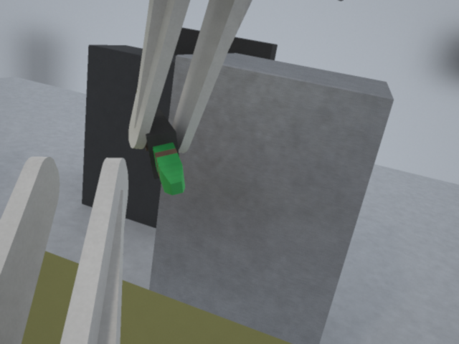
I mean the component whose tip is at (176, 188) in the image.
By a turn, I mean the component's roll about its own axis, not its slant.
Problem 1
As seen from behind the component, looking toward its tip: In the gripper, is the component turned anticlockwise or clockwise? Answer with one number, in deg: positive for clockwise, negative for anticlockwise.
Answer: 23
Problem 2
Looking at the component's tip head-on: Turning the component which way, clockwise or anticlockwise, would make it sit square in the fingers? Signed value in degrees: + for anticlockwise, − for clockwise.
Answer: -23
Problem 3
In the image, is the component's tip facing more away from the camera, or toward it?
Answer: toward
